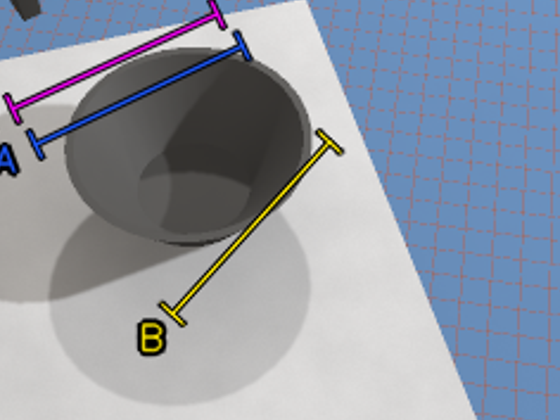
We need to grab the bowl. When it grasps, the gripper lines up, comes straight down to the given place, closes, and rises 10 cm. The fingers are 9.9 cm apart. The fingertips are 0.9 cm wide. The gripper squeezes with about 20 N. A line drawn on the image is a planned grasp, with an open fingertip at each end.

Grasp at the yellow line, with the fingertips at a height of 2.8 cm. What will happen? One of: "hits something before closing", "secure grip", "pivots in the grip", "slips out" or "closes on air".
slips out
